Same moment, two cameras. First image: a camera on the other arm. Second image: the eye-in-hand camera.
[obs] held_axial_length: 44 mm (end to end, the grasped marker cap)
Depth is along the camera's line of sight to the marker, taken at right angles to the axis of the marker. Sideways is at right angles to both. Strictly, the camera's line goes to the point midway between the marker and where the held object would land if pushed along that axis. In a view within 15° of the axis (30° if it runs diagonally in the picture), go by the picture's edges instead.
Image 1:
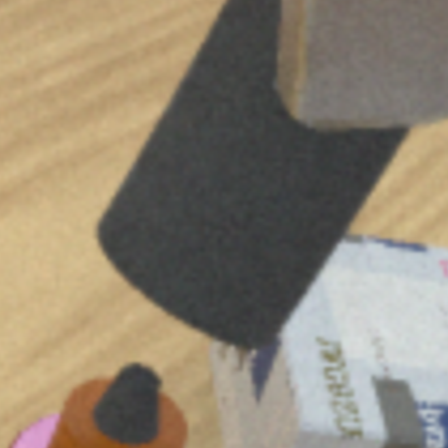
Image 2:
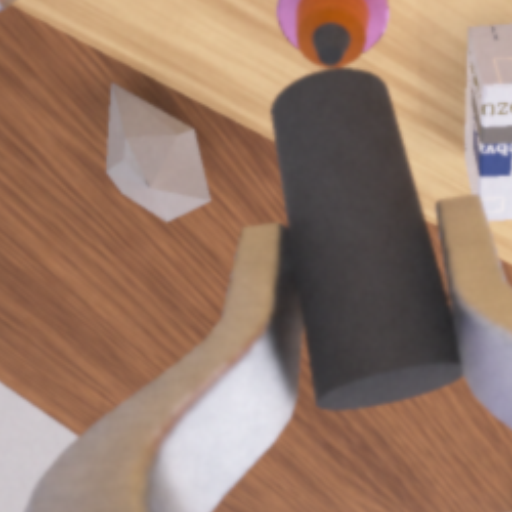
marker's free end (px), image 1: (139,377)
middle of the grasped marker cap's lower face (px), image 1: (185,283)
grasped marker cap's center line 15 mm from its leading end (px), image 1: (270,146)
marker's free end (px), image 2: (330,56)
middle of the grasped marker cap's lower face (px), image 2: (330,103)
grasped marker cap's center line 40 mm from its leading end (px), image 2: (385,354)
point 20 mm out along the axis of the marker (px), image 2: (326,129)
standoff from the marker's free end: 0.0116 m
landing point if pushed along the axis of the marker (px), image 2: (332,63)
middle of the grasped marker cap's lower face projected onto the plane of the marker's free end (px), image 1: (155,378)
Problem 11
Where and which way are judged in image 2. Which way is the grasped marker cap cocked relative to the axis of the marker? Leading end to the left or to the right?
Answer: left
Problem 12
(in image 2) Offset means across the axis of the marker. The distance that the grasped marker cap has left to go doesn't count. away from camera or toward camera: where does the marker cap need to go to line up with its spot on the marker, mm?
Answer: toward camera, 1.5 mm
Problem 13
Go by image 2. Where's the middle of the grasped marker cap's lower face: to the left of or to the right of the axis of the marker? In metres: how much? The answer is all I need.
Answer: right, 0.0004 m
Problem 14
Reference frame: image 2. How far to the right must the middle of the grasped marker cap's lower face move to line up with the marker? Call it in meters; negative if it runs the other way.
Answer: -0.0004
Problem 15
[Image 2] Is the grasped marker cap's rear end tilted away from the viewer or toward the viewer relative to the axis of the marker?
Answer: away
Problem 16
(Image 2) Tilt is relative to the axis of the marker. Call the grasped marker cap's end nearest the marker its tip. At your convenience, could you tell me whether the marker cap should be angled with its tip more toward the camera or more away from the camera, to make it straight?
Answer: Away
